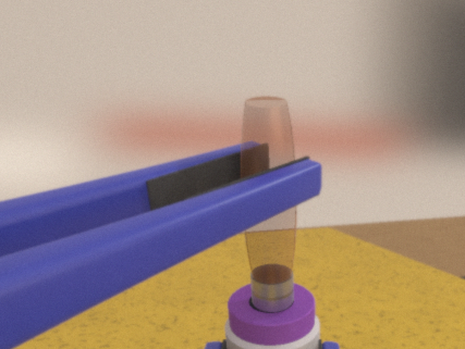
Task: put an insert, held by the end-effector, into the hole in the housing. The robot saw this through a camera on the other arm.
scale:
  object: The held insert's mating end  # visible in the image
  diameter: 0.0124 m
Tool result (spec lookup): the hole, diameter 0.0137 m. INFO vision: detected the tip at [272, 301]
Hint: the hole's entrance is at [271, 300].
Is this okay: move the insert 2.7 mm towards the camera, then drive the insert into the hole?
No. That move goes the wrong way. Move the insert 2.7 mm away from the camera. Then push it straight in.
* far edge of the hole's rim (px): [270, 289]
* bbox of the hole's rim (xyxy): [248, 289, 293, 312]
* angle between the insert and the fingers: 90 degrees
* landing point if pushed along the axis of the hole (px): [272, 305]
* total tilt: 1 degree
